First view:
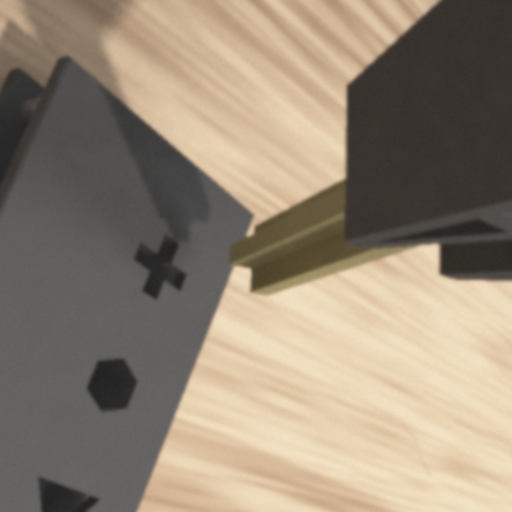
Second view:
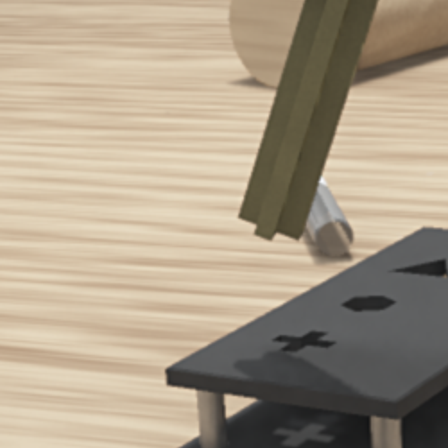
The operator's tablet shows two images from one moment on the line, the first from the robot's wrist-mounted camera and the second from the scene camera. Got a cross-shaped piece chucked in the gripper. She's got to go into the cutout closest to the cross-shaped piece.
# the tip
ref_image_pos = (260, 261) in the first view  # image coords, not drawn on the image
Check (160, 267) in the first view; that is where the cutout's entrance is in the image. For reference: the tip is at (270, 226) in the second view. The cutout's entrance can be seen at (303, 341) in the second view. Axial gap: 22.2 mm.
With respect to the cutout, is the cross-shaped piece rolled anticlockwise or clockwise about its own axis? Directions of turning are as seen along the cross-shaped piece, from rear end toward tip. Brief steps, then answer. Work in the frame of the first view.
Across its tip, its midline runs from (258, 294) to (263, 227)
Matched to the cutout, that would run from (248, 291) to (272, 231)
So it's rolled about 18° anticlockwise
=> Anticlockwise

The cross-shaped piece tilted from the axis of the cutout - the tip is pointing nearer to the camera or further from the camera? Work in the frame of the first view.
Further

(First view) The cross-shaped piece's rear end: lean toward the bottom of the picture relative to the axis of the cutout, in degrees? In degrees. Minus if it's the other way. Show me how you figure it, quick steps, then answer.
Tip at (260, 261)
30 mm back along its center line: (340, 227)
If it were straight, that would be at (395, 264)
The difference has a component of 34.5 px toward the top of the picture
At about 6.99 px/mm, that's 34.5 / 6.99 = 4.9 mm
Its rear end leans asin(4.9 / 30) = 9° that way, so its tip points toward the bottom of the picture
=> -9

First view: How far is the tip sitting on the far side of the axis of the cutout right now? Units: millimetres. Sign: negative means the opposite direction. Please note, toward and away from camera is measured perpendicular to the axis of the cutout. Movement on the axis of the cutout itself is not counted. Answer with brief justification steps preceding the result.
The first view: tip at (260, 261), cutout at (160, 267)
The second view: tip at (270, 226), cutout at (303, 341)
Let g be the gap along the axis, d the offset away from the first view's camera, and s the offset downward in the first view
s ≈ -1.5 mm
In the first view it looks 17.0 mm out along the axis: 0.6 g + 0.8 d + 0.01 s = 17.0
In the second view it looks 20.7 mm out along the axis: 0.95 g + 0.02 d + 0.31 s = 20.7
Solving: g = 22.2 mm, d = 4.6 mm
=> +4.6
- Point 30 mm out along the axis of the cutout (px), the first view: (272, 270)
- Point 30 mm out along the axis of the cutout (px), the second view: (294, 180)
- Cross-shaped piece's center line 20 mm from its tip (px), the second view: (301, 126)
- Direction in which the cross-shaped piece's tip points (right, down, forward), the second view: [-0.29, 0.85, 0.45]
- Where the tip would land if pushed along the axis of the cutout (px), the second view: (277, 345)
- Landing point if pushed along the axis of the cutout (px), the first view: (180, 259)

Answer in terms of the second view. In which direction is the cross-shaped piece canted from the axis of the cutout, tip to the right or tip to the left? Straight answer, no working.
Left
